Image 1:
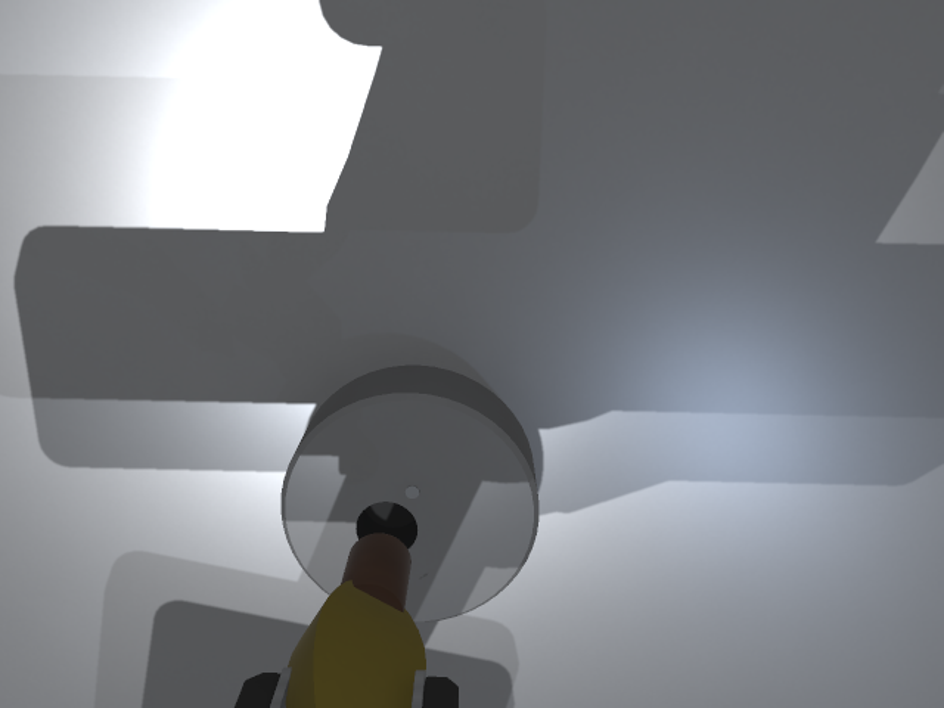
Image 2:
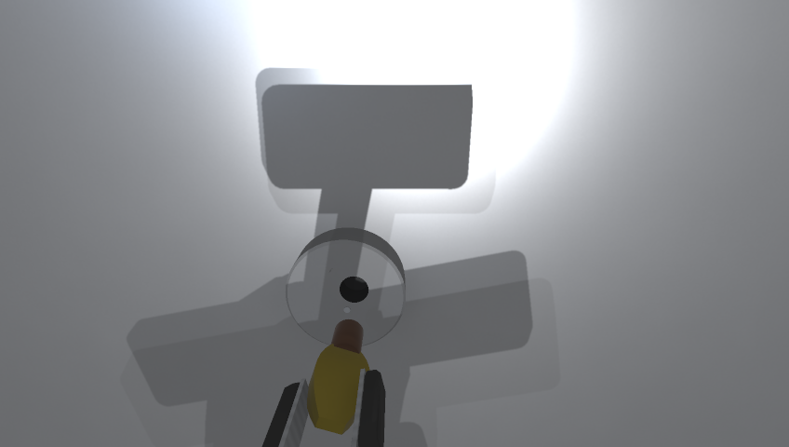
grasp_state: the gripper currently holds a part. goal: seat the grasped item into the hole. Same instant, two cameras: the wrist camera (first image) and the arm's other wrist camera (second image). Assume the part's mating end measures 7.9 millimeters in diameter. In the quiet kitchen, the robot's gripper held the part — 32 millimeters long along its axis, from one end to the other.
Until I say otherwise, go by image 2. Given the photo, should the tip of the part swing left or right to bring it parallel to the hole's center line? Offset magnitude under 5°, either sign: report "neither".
neither

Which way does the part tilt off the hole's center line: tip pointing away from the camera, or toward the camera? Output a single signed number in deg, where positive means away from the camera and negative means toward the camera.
0

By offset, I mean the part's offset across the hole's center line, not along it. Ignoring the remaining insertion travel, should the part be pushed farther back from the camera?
No.

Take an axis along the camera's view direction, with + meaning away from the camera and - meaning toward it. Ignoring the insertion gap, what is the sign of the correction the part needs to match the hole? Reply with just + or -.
-

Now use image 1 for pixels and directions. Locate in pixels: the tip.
x=380, y=559

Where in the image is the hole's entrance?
x=386, y=529

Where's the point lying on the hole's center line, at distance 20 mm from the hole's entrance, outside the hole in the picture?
x=368, y=614

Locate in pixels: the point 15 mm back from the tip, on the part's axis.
x=364, y=635

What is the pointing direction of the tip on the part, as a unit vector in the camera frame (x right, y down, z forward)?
[0.01, -0.31, 0.95]

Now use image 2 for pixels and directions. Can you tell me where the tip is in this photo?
x=349, y=331

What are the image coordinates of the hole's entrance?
x=354, y=289

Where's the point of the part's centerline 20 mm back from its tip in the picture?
x=339, y=382

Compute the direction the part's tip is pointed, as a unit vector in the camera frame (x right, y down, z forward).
[0.01, -0.31, 0.95]

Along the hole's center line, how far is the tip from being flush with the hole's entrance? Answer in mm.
15 mm

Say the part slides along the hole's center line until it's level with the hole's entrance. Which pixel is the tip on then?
x=354, y=303

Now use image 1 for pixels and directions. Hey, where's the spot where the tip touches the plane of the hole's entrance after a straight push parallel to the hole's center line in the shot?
x=392, y=501
